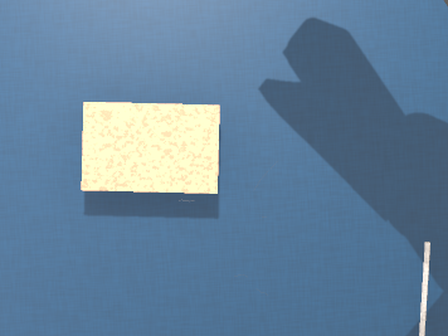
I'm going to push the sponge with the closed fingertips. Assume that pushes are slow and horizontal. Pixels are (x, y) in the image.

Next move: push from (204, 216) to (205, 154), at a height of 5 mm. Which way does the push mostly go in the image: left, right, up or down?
up

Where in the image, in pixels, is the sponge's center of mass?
(151, 146)

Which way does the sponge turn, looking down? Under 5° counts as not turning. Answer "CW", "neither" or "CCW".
CCW
